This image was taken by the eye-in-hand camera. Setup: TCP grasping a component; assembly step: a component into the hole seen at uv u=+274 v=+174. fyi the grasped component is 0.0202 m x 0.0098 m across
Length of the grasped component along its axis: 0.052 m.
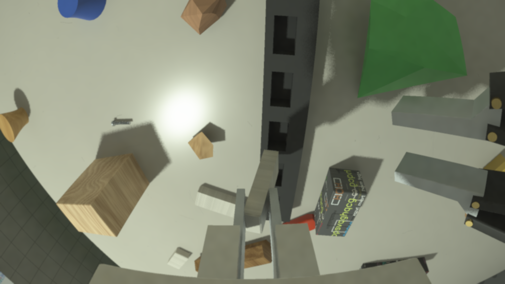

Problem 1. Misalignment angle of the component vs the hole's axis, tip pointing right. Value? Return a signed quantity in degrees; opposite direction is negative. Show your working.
Tip at x=271, y=160
50 mm back along its center line: x=253, y=222
If it were straight, that would be at x=265, y=216
The difference has a component of 11.6 px left
At about 1.84 px/mm, that's 11.6 / 1.84 = 6.3 mm
Its back end leans asin(6.3 / 50) = 7° that way, so its tip points right
=> 7
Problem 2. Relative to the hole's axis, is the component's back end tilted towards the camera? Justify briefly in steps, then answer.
Tip at x=271, y=160
50 mm back along its center line: x=253, y=222
If it were straight, that would be at x=265, y=216
The difference has a component of 8.9 px away from the camera
At about 1.14 px/mm, that's 8.9 / 1.14 = 7.8 mm
Its back end leans asin(7.8 / 50) = 9° that way, so its tip points towards the camera
=> no
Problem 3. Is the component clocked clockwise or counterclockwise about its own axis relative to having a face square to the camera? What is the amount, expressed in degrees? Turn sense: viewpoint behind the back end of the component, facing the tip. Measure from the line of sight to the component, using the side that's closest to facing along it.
counterclockwise, 12°
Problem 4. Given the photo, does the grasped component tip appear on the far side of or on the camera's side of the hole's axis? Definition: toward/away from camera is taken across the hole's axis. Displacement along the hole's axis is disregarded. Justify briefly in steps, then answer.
Tip at x=271, y=160, hole at x=274, y=174
Gap along the axis ≈ 13.8 mm
Pushed straight in, it lands at x=272, y=149
Its miss has a component of 25.3 px towards the camera
Scale that way ≈ 1.04 px/mm
Offset = 25.3 / 1.04 = 24.3 mm
=> camera's side
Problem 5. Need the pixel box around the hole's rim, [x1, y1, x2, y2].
[265, 162, 284, 186]
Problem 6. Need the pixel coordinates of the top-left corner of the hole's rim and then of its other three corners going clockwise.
x=266, y=162, x=284, y=163, x=281, y=186, x=265, y=185
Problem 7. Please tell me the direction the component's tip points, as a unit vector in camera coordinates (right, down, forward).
[0.26, -0.64, 0.72]
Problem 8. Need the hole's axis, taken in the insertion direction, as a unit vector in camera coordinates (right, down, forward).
[0.13, -0.53, 0.84]
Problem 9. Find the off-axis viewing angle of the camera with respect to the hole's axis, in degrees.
40°
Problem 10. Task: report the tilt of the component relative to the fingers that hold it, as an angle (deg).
23°
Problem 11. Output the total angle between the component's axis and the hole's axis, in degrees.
12°
